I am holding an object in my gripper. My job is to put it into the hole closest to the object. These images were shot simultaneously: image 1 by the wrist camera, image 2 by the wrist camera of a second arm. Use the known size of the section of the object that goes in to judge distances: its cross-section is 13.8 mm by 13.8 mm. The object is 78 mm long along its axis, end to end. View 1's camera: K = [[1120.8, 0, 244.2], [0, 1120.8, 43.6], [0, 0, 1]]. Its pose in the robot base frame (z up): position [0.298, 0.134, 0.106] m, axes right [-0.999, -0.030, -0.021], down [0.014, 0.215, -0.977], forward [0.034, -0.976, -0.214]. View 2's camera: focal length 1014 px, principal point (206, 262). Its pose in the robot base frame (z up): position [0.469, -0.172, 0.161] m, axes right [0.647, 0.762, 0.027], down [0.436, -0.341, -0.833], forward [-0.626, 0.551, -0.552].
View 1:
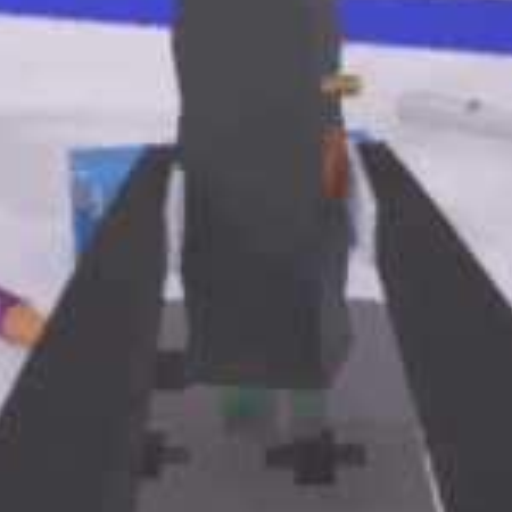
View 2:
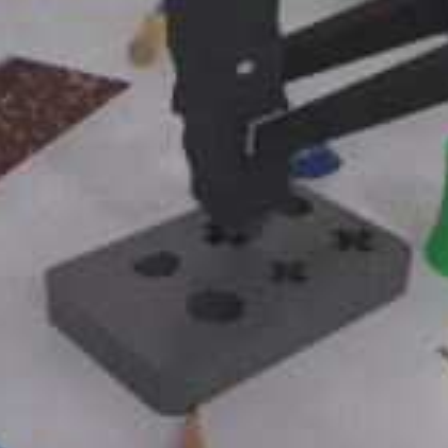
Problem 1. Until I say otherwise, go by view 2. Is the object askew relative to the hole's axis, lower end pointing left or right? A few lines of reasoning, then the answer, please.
Lower end at (244, 225)
50 mm back along its center line: (227, 65)
If it were straight, that would be at (254, 51)
The difference has a component of 26.9 px left
At about 4.17 px/mm, that's 26.9 / 4.17 = 6.5 mm
Its upper end leans asin(6.5 / 50) = 7° that way, so its lower end points right
Final answer: right
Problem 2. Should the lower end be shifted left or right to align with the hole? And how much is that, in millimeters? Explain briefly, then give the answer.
Lower end at (244, 225), hole at (226, 233)
Gap along the axis ≈ 4.8 mm
Pushed straight in, it lands at (244, 240)
Its miss has a component of 17.9 px right
Scale that way ≈ 3.65 px/mm
Offset = 17.9 / 3.65 = 4.9 mm
Final answer: left, 4.9 mm
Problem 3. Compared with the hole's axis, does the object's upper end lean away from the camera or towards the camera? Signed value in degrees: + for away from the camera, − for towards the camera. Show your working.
If it were straight, the object would be seen about 59° from end-on
It's seen about 50° from end-on
Its upper end leans 59 - 50 = 9° towards the camera, so its lower end points away from the camera
Final answer: -9
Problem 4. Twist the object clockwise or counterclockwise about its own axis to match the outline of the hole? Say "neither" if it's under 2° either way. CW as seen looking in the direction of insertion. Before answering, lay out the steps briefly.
Across its lower end, its midline runs from (223, 234) to (266, 216)
Matched to the hole, that would run from (226, 237) to (262, 214)
So it's rolled about 14° clockwise
Final answer: counterclockwise
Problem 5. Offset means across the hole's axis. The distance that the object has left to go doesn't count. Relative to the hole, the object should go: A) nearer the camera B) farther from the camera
B
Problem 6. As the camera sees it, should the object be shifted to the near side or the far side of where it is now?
the far side
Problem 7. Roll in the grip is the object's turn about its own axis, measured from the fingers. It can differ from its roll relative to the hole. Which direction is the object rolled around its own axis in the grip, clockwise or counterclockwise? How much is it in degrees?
clockwise, 16°
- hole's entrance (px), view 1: (314, 454)
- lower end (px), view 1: (275, 430)
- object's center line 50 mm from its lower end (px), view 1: (262, 77)
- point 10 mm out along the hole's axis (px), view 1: (314, 391)
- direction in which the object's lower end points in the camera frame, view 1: [0.04, 1.00, 0.02]
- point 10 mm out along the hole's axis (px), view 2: (227, 202)
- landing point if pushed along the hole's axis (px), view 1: (275, 460)
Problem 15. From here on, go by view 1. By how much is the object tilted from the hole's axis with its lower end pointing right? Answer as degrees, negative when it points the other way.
+1
